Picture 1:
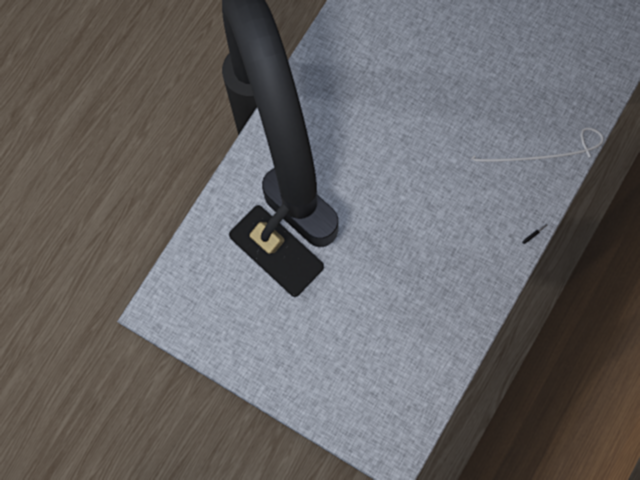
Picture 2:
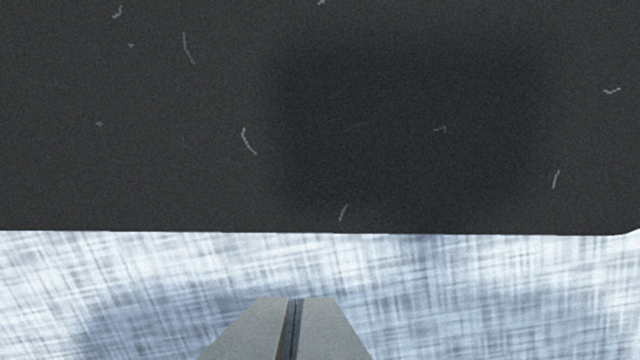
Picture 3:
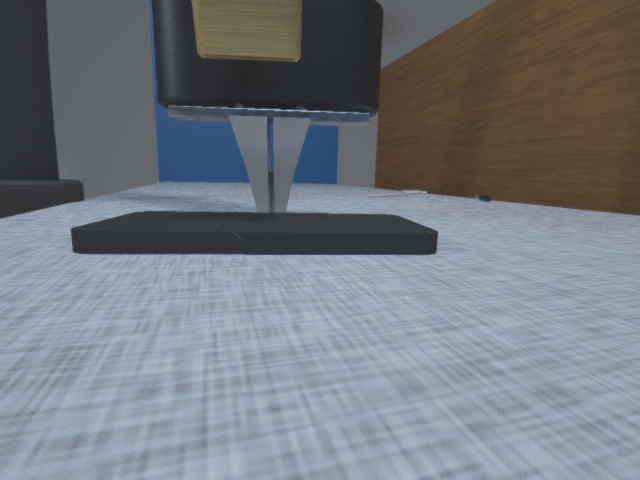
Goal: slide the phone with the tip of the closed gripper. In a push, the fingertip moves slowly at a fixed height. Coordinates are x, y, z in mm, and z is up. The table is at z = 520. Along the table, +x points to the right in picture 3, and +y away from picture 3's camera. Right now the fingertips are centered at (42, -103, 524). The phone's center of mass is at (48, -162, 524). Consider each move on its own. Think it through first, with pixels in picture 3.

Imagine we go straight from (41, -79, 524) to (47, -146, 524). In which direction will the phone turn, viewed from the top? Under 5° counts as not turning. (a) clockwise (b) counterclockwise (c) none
Center of mass: (267, 229)
Path: (274, 211) to (269, 224)
The line of the push goes through the center of mass.
That leaves almost no lever to turn it.
Answer: c

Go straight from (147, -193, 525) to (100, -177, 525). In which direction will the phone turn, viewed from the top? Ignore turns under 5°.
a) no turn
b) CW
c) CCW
Center of mass: (267, 229)
Path: (503, 246) to (380, 237)
Looking along the push, its line passes 2 mm right of the center of mass.
That leaves almost no lever to turn it.
Answer: a

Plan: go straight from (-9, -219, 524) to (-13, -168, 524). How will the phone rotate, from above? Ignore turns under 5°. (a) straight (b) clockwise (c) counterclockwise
Center of mass: (267, 229)
Path: (67, 253) to (134, 228)
Looking along the push, its line passes 62 mm left of the center of mass.
Pushing on the left turns it clockwise.
Answer: b

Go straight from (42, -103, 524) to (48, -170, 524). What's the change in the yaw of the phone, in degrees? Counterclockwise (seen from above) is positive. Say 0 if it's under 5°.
Center of mass: (267, 229)
Path: (272, 215) to (264, 232)
Looking along the push, its line passes 1 mm right of the center of mass.
That leaves almost no lever to turn it.
Answer: 0

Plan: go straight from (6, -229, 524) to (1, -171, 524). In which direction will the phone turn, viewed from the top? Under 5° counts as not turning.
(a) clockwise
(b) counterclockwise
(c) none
Center of mass: (267, 229)
Path: (93, 262) to (162, 230)
Looking along the push, its line passes 47 mm left of the center of mass.
Pushing on the left turns it clockwise.
Answer: a

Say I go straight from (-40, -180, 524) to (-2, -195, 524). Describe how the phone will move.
Center of mass: (267, 229)
Path: (57, 232) to (128, 240)
Looking along the push, its line passes 48 mm right of the center of mass.
Pushing on the right turns it counterclockwise.
Answer: It slides, and turns counterclockwise by about 10° (seen from above).
